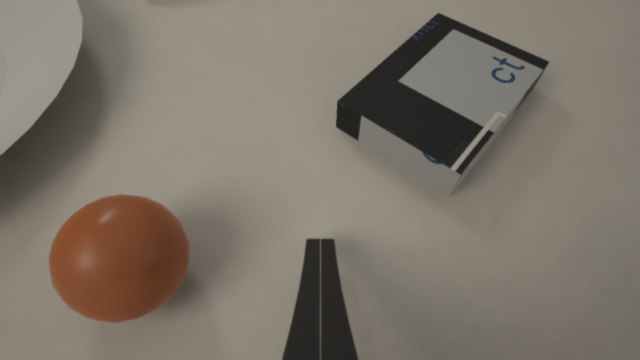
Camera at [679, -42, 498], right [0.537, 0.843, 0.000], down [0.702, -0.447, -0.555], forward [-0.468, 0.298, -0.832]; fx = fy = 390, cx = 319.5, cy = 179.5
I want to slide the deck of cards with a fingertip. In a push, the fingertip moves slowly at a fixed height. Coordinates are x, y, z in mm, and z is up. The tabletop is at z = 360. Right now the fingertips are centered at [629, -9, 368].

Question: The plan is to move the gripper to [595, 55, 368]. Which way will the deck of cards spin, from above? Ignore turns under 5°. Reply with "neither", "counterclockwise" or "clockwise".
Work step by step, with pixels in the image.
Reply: The push goes from [320, 242] to [400, 113].
In the image, it goes mostly up.
The center of mass is at [442, 94].
The push's line passes left of the center of mass.
Pushing up, left of the center of mass, turns it clockwise.
Answer: clockwise

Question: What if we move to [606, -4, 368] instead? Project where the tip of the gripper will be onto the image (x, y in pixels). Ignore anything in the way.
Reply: [302, 190]

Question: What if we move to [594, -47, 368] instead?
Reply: [185, 220]

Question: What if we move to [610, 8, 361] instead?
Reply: [332, 193]

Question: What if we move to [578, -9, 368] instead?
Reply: [255, 148]
